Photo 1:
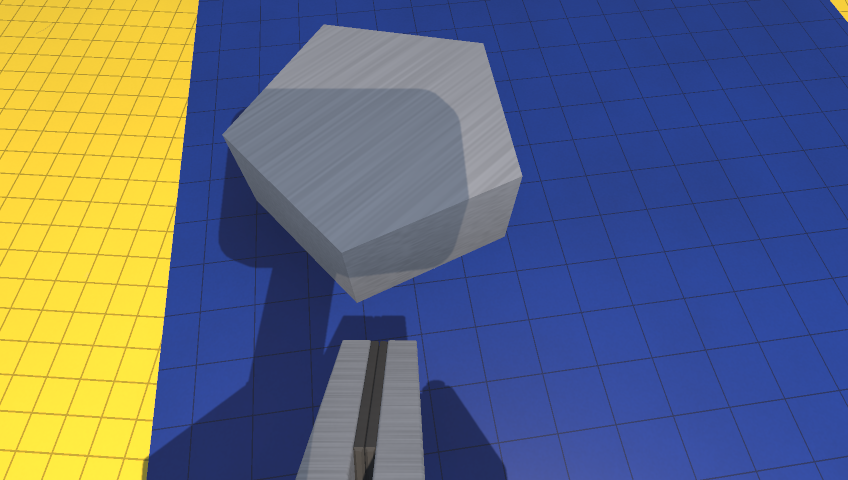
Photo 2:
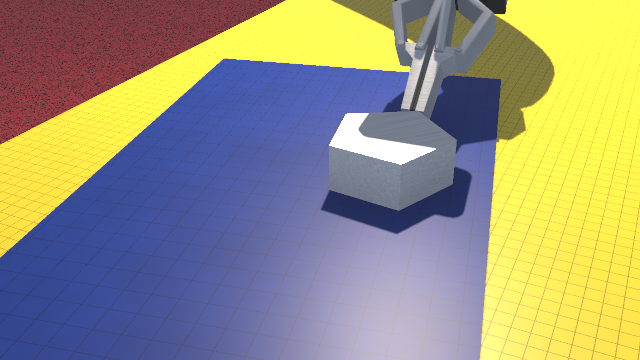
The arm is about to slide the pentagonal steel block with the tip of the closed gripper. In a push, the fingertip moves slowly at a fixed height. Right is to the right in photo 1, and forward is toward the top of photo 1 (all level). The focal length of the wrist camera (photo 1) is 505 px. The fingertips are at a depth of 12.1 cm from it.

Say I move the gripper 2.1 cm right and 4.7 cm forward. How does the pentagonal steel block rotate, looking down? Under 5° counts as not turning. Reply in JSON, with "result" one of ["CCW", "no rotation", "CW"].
{"result": "CCW"}
